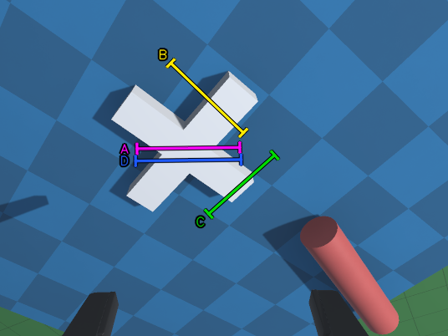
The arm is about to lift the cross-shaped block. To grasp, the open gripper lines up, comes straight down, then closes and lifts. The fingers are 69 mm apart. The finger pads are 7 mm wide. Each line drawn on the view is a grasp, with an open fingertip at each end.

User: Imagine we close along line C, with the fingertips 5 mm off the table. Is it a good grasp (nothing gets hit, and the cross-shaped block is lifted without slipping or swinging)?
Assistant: Yes
